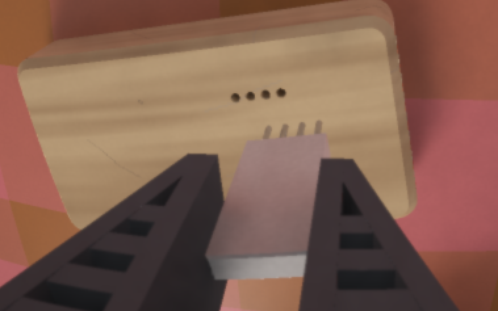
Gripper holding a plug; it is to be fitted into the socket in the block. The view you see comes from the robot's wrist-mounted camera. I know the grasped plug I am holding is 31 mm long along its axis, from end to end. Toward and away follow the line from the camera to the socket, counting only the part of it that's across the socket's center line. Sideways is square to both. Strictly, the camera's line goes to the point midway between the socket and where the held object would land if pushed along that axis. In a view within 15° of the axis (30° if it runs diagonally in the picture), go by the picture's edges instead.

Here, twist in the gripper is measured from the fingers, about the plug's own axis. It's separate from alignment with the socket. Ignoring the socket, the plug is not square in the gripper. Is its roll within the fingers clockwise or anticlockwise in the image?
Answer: Anticlockwise
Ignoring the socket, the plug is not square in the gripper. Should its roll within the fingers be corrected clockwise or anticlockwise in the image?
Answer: Clockwise
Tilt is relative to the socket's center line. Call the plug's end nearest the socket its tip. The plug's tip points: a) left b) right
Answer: a
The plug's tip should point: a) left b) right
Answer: b
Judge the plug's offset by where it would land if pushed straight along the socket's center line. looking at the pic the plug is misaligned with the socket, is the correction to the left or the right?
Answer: to the left
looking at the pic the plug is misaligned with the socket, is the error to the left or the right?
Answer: to the right
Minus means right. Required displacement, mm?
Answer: 7 mm
